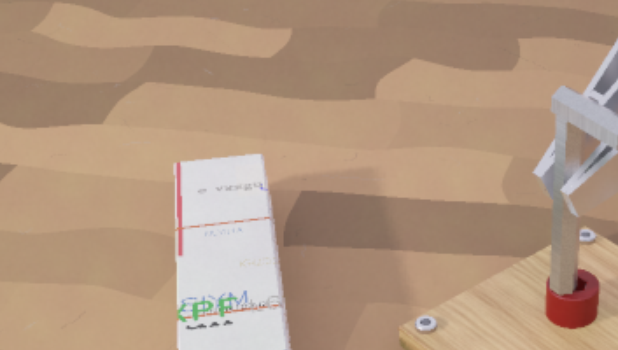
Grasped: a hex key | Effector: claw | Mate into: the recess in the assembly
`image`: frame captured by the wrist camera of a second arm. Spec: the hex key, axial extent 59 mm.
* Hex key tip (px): x=563, y=288
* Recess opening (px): x=573, y=283
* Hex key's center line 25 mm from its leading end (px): x=566, y=212
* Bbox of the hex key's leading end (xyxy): [551, 281, 574, 295]

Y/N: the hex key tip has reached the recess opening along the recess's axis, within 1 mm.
Yes
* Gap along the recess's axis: 0.1 mm
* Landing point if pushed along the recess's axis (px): x=563, y=288
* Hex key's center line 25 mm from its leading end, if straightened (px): x=566, y=212

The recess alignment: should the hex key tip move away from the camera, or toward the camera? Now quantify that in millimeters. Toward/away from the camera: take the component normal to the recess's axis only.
2.7 mm away

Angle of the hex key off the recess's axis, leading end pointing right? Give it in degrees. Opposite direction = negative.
0

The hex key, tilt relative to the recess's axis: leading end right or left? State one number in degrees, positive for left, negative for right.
0
